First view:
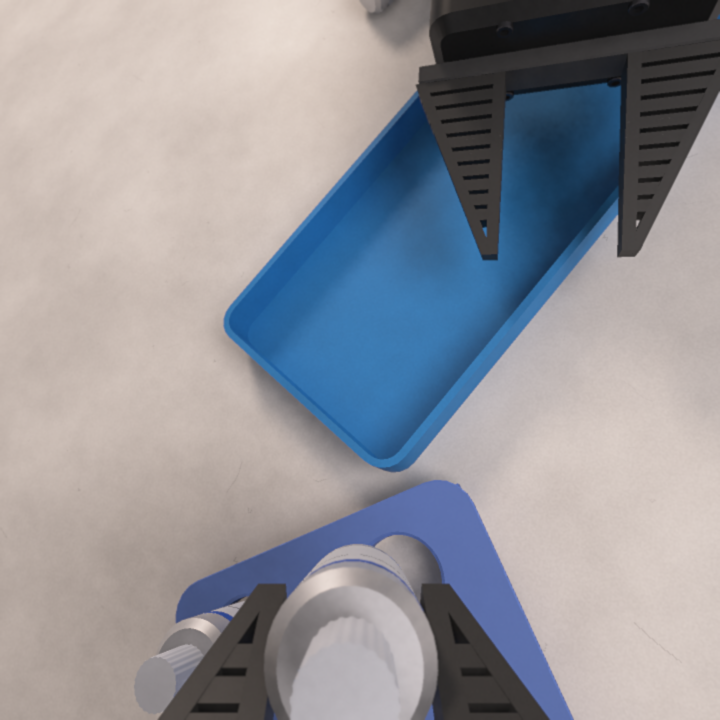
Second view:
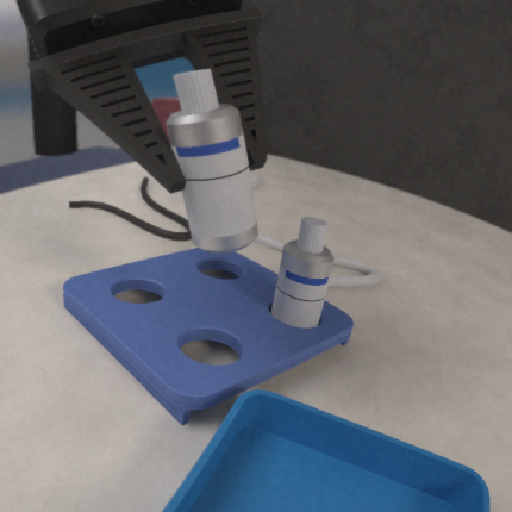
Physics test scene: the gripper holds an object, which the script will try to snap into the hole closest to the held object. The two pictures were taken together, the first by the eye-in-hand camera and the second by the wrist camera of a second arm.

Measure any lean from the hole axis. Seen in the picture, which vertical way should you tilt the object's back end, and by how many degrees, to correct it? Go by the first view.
Up, 2°

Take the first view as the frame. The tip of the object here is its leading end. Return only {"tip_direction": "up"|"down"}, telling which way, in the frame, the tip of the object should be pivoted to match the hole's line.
{"tip_direction": "down"}
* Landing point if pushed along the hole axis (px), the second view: (212, 345)
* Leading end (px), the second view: (226, 241)
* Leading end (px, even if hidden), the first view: (358, 599)
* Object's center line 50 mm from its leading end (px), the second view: (197, 94)
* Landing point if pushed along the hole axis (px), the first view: (398, 577)

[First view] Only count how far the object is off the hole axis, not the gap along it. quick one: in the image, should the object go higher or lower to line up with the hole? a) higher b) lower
b

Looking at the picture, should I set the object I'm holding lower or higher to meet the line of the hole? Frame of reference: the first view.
lower
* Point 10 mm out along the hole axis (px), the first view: (391, 584)
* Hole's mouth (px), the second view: (211, 344)
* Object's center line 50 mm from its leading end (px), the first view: (348, 680)

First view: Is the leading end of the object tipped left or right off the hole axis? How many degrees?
Left, 15 degrees
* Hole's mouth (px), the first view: (399, 579)
